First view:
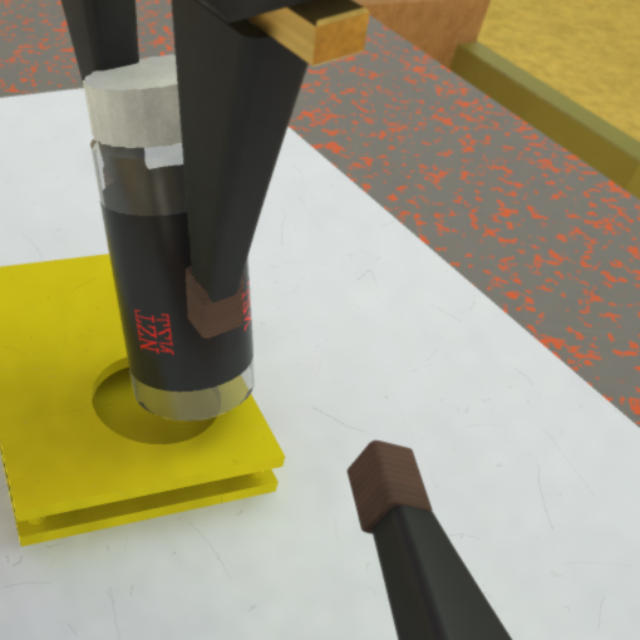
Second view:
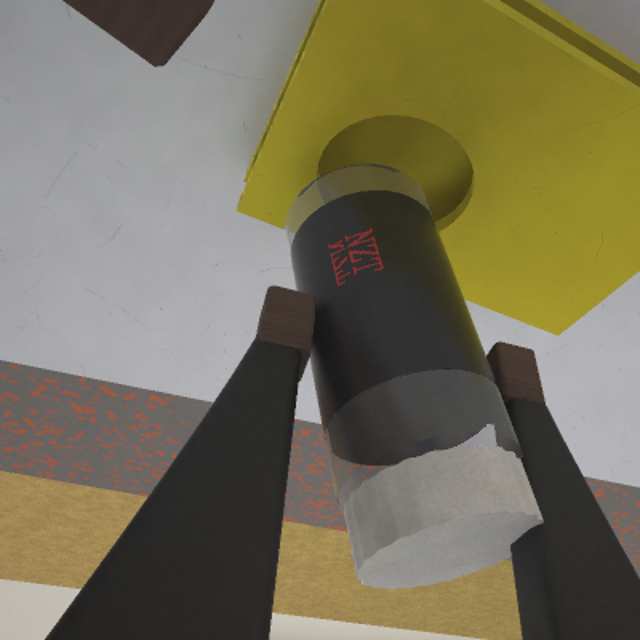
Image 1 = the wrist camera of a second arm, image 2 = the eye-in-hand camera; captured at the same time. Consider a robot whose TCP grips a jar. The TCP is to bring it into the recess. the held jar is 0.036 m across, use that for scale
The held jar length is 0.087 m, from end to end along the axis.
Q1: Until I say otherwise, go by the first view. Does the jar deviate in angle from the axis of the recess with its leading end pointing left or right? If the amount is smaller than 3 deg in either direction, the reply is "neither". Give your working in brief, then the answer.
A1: Leading end at (194,389)
50 mm back along its center line: (175,227)
If it were straight, that would be at (213,244)
The difference has a component of 39.3 px left
At about 3.96 px/mm, that's 39.3 / 3.96 = 9.9 mm
Its rear end leans asin(9.9 / 50) = 11° that way, so its leading end points right
Final answer: Right
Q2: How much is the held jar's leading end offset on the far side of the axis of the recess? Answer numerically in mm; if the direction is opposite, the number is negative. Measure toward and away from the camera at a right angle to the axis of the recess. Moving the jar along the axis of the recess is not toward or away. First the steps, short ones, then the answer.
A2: The first view: leading end at (194,389), recess at (156,396)
The second view: leading end at (356,218), recess at (395,184)
Let g be the gap along the axis, d the offset away from the first view's camera, and s the offset to the right in the first view
s ≈ 11.2 mm
In the first view it looks 3.0 mm out along the axis: 0.71 g + 0.7 d - 0.02 s = 3.0
In the second view it looks -9.4 mm across the axis (right is positive): 0.67 d - 0.74 s = -9.4
Solving: g = 6.2 mm, d = -1.7 mm
Final answer: -1.7
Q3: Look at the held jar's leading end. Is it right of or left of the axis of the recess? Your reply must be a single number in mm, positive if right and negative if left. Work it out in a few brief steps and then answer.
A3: Leading end at (194,389), recess at (156,396)
Gap along the axis ≈ 6.3 mm
Pushed straight in, it lands at (192,404)
Its miss has a component of 36.9 px right
Scale that way ≈ 3.3 px/mm
Offset = 36.9 / 3.3 = 11.2 mm
Final answer: +11.2
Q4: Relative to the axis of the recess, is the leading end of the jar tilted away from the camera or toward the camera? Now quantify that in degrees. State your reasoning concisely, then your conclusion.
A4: If it were straight, the jar would be seen about 46° from end-on
It's seen about 56° from end-on
Its rear end leans 56 - 46 = 10° away from the camera, so its leading end points toward the camera
Final answer: 10 deg toward
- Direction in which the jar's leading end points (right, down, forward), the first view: [0.11, 0.80, 0.59]
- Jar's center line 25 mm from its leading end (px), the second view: (377,291)
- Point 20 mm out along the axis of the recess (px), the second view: (392,241)
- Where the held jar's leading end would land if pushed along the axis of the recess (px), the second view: (358,201)
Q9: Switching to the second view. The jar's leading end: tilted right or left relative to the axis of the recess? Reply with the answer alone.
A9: Left
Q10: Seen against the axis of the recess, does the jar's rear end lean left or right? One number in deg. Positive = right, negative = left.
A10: +15
